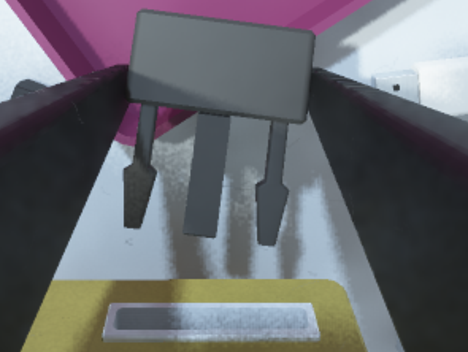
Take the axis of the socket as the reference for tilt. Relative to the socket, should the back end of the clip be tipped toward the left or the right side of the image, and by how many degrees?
Toward the left side, 7 degrees

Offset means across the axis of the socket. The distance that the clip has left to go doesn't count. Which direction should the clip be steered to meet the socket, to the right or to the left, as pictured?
It should be steered to the right.

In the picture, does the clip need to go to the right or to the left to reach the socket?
It needs to go to the right.

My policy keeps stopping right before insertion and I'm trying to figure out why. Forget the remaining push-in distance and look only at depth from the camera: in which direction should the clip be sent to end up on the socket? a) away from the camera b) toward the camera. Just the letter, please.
b

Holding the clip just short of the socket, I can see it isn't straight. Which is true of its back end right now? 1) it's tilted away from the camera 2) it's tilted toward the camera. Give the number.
1
